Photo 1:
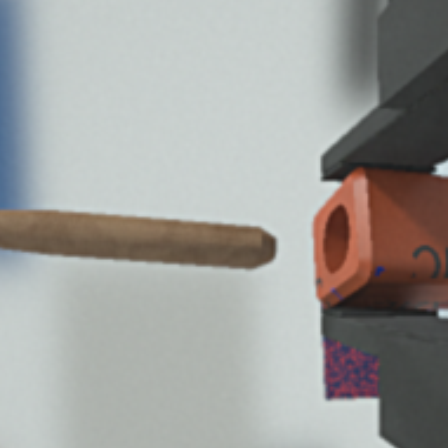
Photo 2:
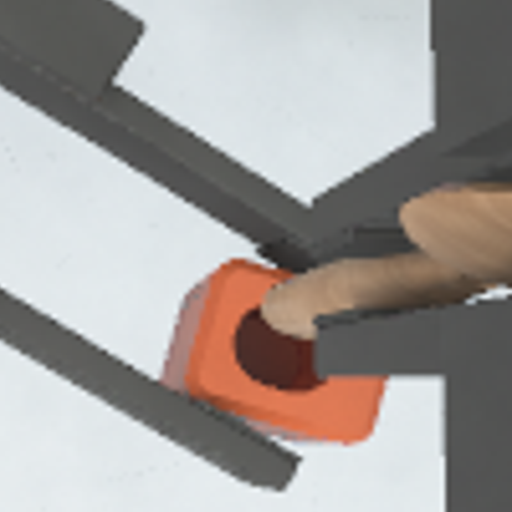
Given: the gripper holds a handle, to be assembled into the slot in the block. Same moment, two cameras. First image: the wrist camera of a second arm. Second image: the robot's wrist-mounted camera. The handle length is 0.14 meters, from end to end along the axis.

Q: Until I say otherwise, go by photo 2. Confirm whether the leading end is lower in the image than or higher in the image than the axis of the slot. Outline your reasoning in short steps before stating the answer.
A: Leading end at [294, 311], slot at [286, 347]
Gap along the axis ≈ 16.4 mm
Pushed straight in, it lands at [275, 319]
Its miss has a component of 27.8 px toward the top of the picture
Scale that way ≈ 5.48 px/mm
Offset = 27.8 / 5.48 = 5.1 mm
Answer: Higher
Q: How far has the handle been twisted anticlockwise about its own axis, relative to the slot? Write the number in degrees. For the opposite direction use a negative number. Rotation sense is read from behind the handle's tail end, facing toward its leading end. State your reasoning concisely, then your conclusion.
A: Across its leading end, its midline runs from [289, 326] to [298, 297]
Matched to the slot, that would run from [290, 326] to [298, 297]
So it's rolled about 1° clockwise
Answer: -1
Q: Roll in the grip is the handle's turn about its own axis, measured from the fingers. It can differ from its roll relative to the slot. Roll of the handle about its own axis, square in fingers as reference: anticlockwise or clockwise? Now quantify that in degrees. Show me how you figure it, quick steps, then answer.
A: Across its leading end, its midline runs from [289, 326] to [298, 297]
Square in the fingers, that would run from [294, 326] to [293, 296]
So it's rolled about 19° clockwise
Answer: 19 deg clockwise
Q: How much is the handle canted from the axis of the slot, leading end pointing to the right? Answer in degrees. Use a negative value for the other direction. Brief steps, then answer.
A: Leading end at [294, 311]
50 mm back along its center line: [366, 294]
If it were straight, that would be at [370, 280]
The difference has a component of 4.4 px to the left
At about 7.17 px/mm, that's 4.4 / 7.17 = 0.6 mm
Its tail end leans asin(0.6 / 50) = 1° that way, so its leading end points to the right
Answer: 1
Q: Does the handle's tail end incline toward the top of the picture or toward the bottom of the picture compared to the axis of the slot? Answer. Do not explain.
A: Down
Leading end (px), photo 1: [273, 249]
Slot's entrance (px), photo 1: [335, 239]
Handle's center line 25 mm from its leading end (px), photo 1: [163, 241]
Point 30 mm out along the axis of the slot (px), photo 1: [211, 233]
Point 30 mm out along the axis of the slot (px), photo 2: [324, 336]
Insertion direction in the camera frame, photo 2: [-0.27, 0.06, 0.96]
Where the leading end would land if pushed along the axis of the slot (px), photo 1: [341, 252]
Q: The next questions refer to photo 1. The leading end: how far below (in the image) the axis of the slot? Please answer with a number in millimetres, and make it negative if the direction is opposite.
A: 3.1
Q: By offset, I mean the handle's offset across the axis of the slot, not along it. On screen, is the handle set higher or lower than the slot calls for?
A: lower
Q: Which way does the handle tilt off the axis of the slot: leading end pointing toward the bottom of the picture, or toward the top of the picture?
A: Down
